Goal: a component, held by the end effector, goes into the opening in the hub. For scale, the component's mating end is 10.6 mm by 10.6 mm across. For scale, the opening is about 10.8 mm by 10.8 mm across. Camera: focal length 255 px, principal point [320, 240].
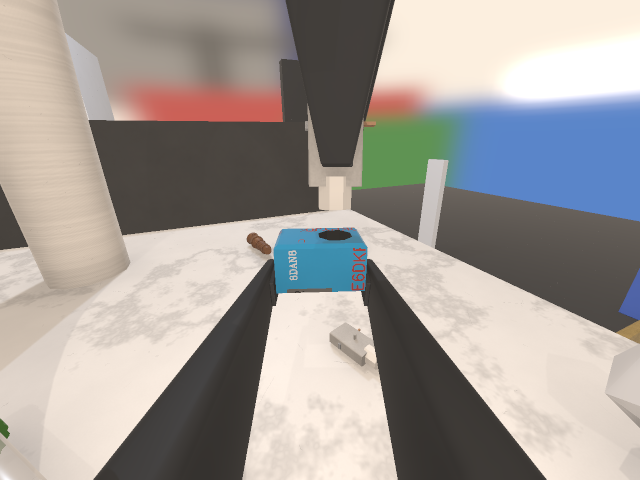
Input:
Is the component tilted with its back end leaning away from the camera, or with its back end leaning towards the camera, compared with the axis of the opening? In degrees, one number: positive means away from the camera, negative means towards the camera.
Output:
8

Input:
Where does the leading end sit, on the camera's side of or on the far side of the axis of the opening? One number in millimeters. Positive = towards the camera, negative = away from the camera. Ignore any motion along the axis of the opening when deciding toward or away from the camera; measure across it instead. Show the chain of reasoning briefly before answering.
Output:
Leading end at [334, 209], opening at [334, 234]
Gap along the axis ≈ 7.9 mm
Pushed straight in, it lands at [334, 231]
Its miss has a component of 3.7 px away from the camera
Scale that way ≈ 0.88 px/mm
Offset = 3.7 / 0.88 = 4.2 mm
Answer: -4.2

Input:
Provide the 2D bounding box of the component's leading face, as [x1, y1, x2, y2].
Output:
[319, 208, 349, 210]

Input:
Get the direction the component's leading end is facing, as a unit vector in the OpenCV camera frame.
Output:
[0.01, 0.98, 0.19]

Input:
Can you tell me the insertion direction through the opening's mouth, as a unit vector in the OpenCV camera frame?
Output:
[0.01, 0.94, 0.33]
